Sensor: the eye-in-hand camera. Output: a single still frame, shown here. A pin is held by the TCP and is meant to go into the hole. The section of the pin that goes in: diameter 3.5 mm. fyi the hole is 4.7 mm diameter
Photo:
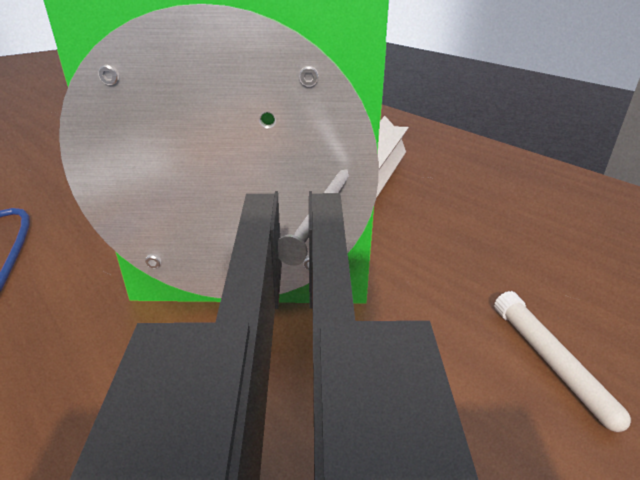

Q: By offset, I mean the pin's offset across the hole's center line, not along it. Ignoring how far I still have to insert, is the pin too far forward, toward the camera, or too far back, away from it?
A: It's too far back.
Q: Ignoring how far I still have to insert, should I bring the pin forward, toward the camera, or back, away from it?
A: I should bring it forward.
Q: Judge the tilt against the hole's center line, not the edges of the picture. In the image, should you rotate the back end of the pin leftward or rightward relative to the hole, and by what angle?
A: Rightward, 15°
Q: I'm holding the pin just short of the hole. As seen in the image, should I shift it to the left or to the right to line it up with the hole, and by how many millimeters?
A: To the left, 27.4 mm
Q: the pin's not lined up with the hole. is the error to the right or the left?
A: to the right
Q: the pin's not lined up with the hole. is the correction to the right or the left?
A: to the left
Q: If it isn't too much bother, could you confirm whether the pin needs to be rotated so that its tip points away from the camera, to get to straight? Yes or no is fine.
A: No
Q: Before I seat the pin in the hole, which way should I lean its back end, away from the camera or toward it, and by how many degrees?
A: Away from the camera, by 4 degrees.
